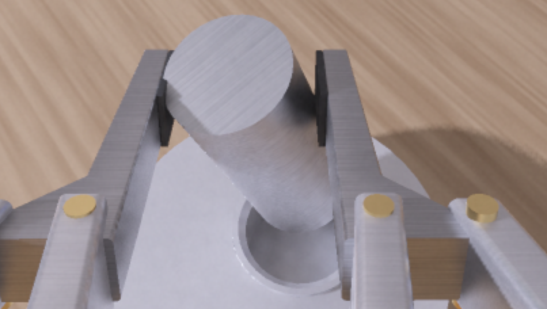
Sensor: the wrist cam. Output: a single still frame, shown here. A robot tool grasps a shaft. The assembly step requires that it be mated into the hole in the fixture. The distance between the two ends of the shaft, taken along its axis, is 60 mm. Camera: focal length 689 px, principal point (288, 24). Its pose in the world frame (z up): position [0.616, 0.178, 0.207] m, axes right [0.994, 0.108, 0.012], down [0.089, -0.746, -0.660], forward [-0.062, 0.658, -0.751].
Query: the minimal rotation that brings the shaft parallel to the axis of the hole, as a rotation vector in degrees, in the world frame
[-9, 15, 0]
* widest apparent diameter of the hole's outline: 109 px
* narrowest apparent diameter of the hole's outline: 102 px
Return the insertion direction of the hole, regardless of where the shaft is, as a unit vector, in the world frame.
[0.00, 0.00, -1.00]
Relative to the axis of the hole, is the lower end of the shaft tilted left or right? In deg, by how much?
right, 15°
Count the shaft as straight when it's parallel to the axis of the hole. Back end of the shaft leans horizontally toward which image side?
Left
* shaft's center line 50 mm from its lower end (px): (242, 95)
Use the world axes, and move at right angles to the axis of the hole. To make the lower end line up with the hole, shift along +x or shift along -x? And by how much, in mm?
+x, 0.7 mm
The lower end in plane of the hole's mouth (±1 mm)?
no
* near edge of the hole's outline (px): (297, 280)
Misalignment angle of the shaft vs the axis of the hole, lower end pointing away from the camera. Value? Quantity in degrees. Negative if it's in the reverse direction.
8
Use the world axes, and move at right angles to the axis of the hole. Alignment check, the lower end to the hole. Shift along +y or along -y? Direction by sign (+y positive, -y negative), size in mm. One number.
-5.5
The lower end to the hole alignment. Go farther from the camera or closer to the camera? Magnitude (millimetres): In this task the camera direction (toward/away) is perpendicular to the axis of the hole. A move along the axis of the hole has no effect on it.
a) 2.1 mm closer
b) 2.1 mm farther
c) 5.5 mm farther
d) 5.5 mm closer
d
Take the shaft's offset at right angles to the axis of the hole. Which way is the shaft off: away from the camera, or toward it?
away
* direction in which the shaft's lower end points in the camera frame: [0.25, 0.54, 0.80]
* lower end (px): (300, 182)
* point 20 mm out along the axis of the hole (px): (301, 191)
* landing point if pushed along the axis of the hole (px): (299, 207)
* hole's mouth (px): (299, 226)
